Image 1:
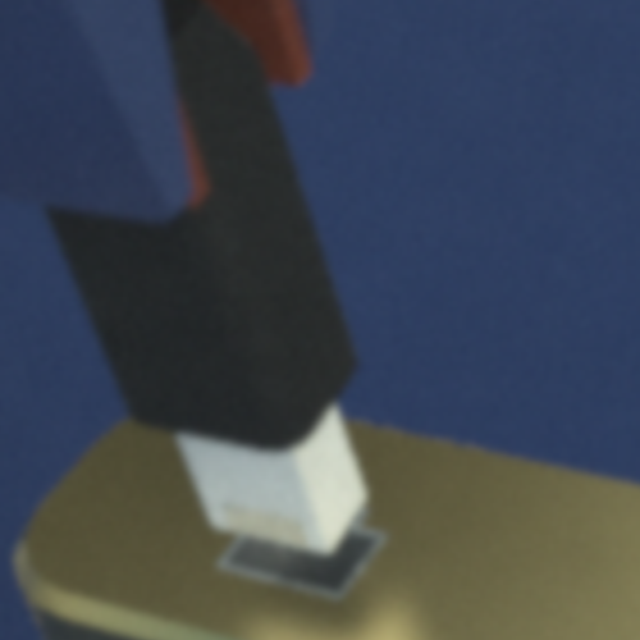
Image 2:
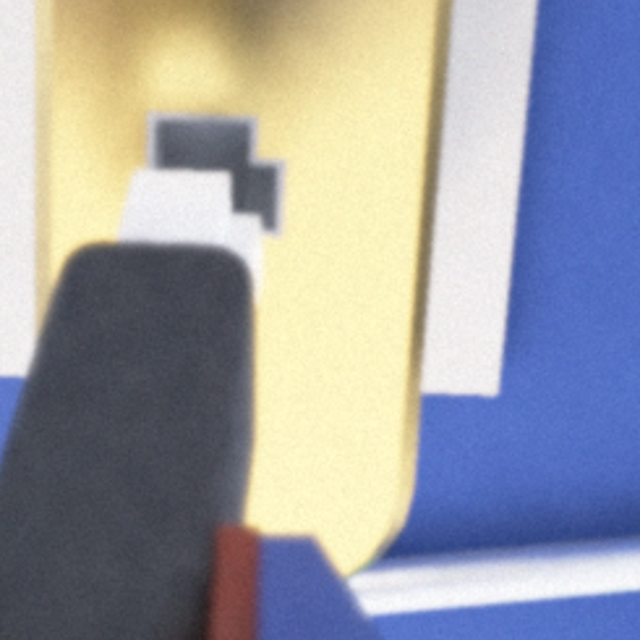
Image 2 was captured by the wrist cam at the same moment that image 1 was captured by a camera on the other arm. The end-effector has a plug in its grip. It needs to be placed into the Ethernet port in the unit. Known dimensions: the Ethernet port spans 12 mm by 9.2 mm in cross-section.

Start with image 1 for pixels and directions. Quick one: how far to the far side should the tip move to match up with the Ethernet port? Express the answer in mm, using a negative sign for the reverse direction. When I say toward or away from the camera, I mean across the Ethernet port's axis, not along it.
1.4
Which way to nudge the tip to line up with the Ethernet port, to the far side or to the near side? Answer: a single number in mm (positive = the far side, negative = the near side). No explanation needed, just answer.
1.4
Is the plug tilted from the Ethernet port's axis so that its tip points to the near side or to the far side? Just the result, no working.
far side
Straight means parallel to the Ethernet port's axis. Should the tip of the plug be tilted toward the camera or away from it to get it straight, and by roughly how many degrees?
Toward the camera, 4°
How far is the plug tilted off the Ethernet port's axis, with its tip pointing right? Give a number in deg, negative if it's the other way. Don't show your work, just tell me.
1
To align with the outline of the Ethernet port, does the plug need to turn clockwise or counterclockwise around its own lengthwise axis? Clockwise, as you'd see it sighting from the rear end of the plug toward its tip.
clockwise
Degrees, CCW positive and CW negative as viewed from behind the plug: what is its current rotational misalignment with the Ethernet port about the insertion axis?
3°
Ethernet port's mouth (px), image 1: [302, 551]
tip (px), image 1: [290, 513]
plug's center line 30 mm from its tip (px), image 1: [194, 254]
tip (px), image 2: [184, 243]
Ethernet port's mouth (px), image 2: [200, 195]
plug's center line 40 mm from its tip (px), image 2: [108, 599]
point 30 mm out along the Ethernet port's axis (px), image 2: [183, 411]
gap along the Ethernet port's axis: 5.7 mm
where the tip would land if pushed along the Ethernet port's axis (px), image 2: [187, 207]
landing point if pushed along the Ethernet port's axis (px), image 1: [306, 561]
